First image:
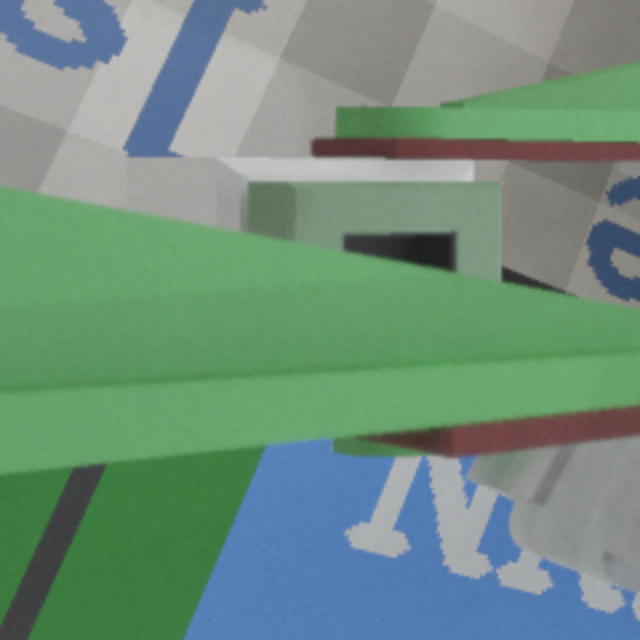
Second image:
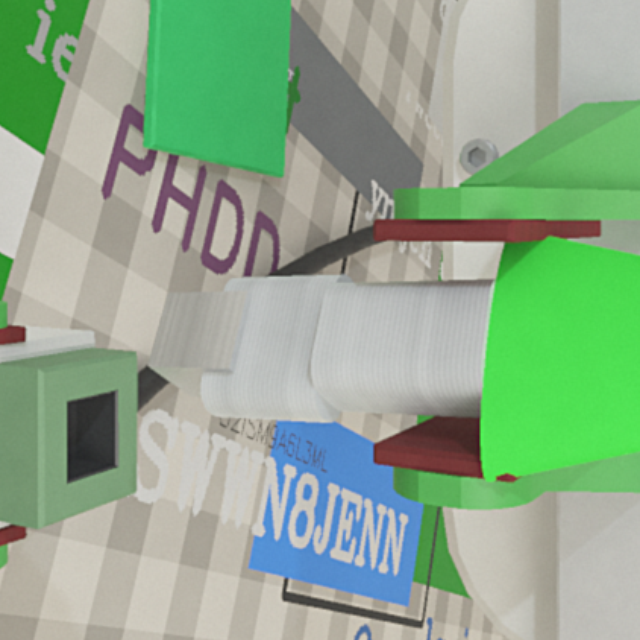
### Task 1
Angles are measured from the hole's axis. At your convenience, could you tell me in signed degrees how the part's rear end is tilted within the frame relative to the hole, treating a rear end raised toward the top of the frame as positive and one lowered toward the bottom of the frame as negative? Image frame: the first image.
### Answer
-3°
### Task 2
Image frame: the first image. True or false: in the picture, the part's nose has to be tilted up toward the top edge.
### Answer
False
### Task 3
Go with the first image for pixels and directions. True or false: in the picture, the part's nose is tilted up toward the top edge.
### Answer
True
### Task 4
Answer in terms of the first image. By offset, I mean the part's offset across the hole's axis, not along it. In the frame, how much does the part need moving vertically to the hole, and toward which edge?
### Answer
8.8 mm, toward the top edge
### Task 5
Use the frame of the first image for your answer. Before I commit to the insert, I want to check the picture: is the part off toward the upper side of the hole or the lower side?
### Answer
It's off toward the lower side in the picture.
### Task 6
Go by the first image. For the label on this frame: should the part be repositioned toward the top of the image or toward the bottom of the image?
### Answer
Top
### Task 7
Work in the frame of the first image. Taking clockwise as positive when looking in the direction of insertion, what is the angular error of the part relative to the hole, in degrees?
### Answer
30°
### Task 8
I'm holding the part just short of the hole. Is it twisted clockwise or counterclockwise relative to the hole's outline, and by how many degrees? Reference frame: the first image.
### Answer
Clockwise, 30 degrees.
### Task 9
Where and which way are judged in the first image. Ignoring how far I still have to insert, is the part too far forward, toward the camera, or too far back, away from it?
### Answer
It's too far back.
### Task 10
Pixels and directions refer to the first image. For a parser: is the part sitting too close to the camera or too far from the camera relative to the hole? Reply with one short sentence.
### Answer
It is too far from the camera.
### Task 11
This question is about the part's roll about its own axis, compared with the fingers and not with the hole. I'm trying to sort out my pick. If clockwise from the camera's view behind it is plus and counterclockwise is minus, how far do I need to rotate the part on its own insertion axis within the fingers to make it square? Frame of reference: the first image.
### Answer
-30°
